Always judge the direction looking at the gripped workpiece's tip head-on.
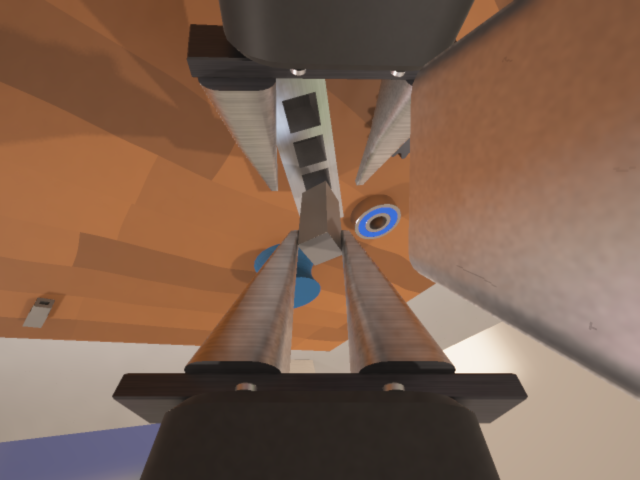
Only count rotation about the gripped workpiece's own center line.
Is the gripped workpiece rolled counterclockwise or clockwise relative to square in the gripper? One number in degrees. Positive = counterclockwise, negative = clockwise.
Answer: -30
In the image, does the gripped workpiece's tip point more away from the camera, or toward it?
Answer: away
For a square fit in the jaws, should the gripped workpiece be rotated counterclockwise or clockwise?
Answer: counterclockwise
